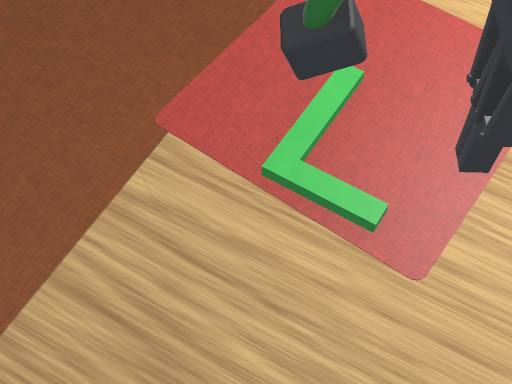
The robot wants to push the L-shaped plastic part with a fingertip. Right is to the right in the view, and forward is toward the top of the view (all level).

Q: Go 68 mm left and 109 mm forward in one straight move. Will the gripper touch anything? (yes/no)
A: no
